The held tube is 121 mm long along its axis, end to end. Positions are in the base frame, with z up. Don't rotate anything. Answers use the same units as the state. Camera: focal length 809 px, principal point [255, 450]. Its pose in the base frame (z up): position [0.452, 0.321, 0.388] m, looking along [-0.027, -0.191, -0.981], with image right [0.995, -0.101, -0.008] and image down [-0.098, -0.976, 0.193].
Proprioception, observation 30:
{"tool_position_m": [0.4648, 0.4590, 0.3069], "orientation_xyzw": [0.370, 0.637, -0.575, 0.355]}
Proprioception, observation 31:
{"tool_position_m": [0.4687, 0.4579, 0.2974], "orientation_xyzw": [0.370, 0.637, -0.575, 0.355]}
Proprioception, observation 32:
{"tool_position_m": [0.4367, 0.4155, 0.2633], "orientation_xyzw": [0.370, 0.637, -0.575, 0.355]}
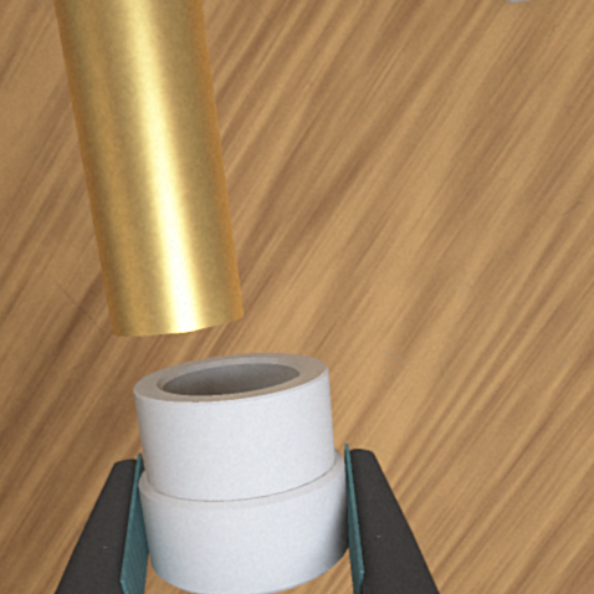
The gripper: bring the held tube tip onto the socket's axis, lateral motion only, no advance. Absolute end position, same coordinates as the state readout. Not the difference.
[0.4442, 0.4151, 0.2663]
